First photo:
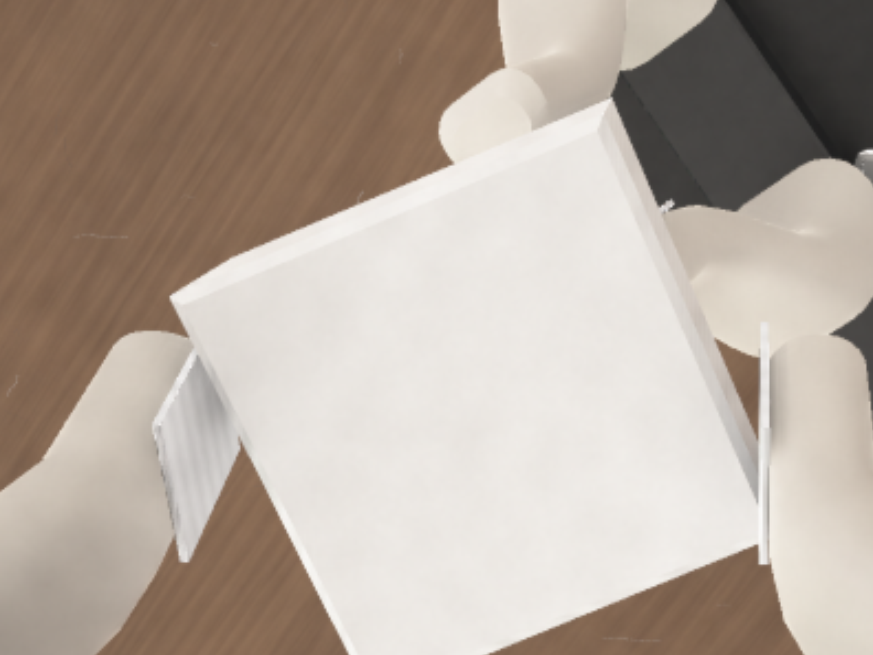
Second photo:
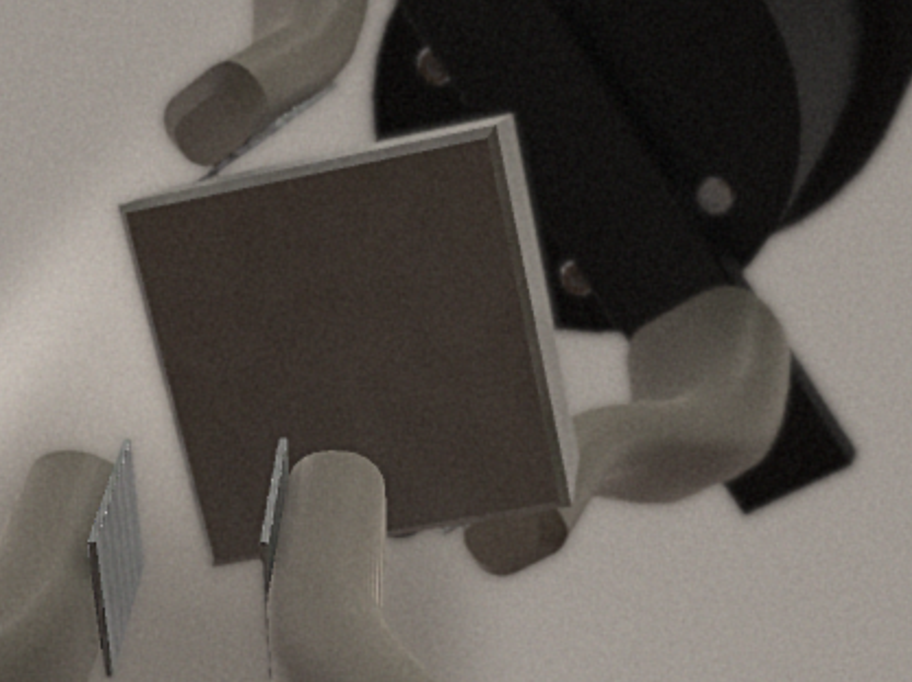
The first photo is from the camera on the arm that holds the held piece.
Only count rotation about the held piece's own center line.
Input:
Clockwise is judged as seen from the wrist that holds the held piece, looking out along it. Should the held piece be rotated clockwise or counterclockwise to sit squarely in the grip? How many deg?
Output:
23 deg clockwise

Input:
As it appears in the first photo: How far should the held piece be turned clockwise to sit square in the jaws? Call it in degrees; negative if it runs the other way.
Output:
+23

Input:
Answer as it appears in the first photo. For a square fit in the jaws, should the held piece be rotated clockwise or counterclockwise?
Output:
Clockwise

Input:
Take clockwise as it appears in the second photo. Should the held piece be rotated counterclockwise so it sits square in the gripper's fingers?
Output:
Yes
